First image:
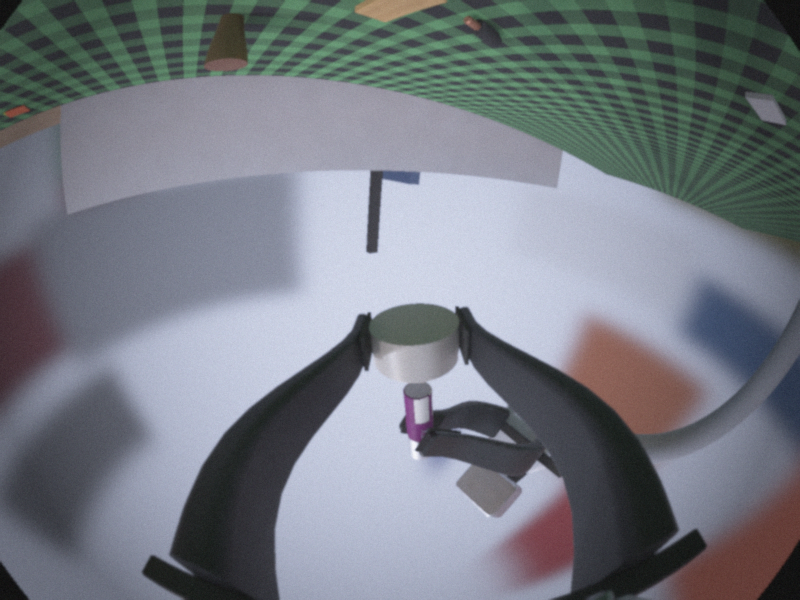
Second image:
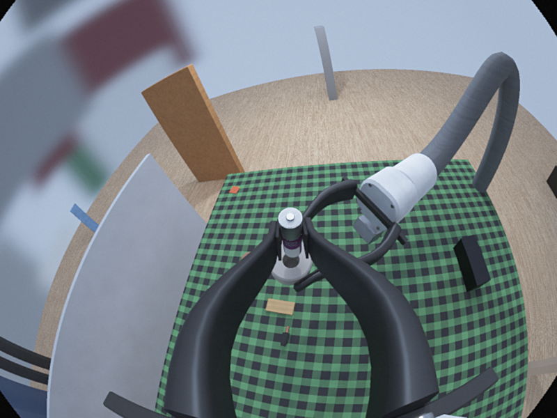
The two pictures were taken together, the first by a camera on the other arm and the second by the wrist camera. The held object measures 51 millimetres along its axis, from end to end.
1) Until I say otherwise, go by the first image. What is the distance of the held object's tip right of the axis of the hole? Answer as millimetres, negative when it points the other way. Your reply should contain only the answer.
-2.1
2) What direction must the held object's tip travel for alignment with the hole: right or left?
Right
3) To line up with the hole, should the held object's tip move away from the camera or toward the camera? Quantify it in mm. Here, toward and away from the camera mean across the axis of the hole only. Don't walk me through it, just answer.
3.8 mm away
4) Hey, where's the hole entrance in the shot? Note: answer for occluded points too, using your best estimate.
(420, 358)
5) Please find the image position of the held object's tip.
(417, 389)
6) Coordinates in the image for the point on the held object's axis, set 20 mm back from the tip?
(419, 417)
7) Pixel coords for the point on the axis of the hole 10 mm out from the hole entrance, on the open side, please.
(421, 375)
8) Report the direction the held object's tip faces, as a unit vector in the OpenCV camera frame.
[-0.10, -0.92, -0.38]
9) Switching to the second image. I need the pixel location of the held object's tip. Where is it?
(292, 249)
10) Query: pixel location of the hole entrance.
(290, 260)
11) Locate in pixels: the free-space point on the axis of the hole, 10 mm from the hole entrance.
(290, 256)
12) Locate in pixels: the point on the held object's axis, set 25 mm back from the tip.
(291, 235)
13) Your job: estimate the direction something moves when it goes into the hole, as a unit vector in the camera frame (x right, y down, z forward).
[0.11, 0.55, 0.83]
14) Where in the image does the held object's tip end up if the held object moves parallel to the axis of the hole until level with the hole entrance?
(293, 255)
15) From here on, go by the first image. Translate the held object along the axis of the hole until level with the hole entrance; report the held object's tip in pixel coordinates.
(415, 363)
